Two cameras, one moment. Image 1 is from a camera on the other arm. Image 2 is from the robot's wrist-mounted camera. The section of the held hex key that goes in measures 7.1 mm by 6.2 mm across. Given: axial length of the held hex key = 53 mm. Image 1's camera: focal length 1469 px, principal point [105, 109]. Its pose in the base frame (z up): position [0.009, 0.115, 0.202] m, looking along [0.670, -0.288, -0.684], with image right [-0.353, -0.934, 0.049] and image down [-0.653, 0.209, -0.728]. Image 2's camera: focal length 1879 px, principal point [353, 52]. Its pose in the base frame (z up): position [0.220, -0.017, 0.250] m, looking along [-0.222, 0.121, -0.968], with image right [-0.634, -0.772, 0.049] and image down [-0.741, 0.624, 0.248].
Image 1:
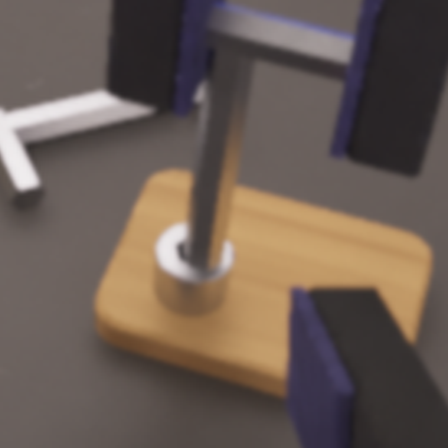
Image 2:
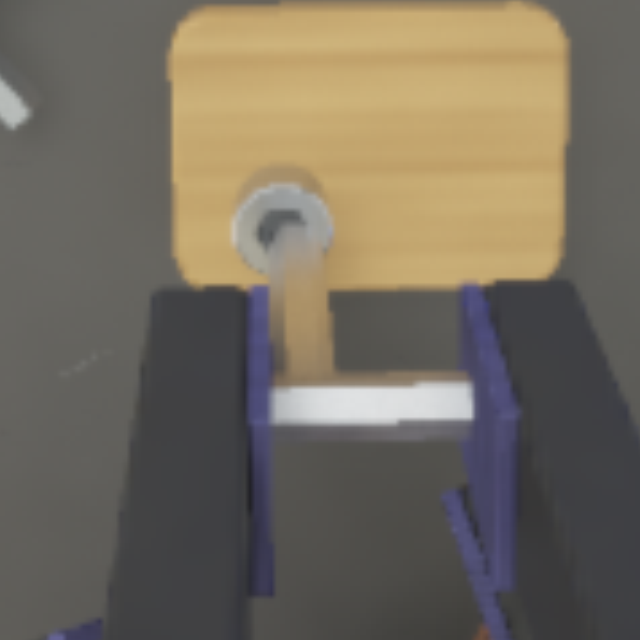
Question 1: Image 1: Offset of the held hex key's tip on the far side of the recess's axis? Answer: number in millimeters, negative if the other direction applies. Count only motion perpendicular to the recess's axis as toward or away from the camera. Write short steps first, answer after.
Image 1: tip at [202, 258], recess at [195, 250]
Image 2: tip at [295, 244], recess at [282, 233]
Let g be the gap along the axis, d the offset away from image 1's camera, and s the offset to the right in image 1
s ≈ 1.4 mm
In image 1 it looks -1.0 mm out along the axis: 0.67 g + 0.75 d = -1.0
In image 2 it looks 1.6 mm out along the axis: 0.34 g - 0.93 d - 0.14 s = 1.6
Solving: g = 0.5 mm, d = -1.8 mm
So: -1.8
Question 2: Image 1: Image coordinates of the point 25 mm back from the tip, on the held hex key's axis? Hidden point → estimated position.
[217, 152]
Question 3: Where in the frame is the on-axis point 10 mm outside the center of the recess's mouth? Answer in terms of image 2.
[283, 259]
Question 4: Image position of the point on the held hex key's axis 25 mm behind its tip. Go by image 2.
[299, 317]
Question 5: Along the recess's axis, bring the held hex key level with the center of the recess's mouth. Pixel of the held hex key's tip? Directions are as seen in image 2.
[295, 243]
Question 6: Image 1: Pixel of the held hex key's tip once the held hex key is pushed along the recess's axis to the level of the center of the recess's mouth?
[202, 259]
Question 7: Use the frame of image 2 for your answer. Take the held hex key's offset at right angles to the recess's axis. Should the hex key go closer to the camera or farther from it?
Closer
